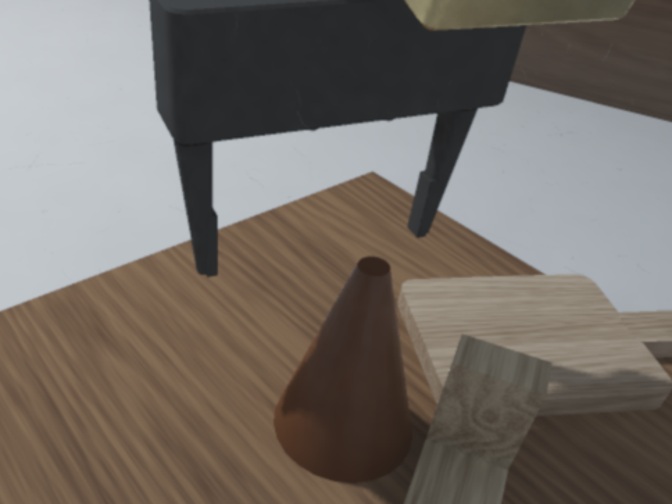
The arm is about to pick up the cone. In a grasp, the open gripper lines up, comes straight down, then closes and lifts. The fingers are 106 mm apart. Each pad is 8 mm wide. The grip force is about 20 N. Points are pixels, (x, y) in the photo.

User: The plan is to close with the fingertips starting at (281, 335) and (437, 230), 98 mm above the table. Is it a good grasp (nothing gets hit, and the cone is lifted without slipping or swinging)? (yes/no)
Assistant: yes
